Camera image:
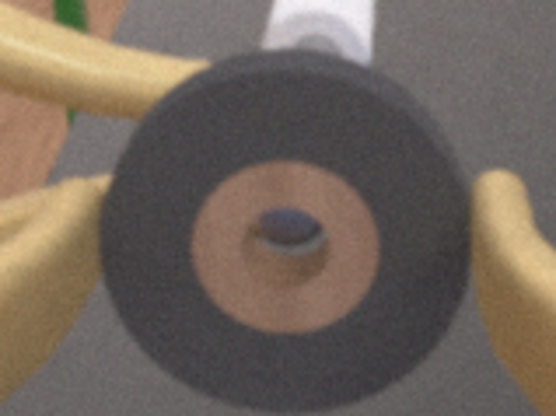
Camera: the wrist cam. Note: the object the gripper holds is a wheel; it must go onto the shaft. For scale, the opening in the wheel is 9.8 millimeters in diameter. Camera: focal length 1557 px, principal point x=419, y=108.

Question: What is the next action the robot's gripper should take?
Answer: It's lined up and straight, so slide it straight on.
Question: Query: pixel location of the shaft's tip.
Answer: x=288, y=215
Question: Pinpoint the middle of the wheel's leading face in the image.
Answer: x=291, y=216
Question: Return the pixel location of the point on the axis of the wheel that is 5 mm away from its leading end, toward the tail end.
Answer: x=288, y=233
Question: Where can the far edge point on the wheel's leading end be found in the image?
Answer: x=264, y=372
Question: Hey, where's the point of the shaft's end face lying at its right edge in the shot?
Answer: x=317, y=220
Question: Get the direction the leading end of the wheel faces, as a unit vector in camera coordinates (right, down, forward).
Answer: [-0.01, -0.32, 0.95]
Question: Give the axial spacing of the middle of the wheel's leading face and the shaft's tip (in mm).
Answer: 0.5
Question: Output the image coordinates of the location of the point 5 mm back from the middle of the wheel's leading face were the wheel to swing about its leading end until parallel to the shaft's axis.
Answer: x=288, y=233
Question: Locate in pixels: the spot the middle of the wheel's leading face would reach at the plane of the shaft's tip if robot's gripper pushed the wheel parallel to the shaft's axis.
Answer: x=291, y=215
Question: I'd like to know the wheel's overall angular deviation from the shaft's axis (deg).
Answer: 0
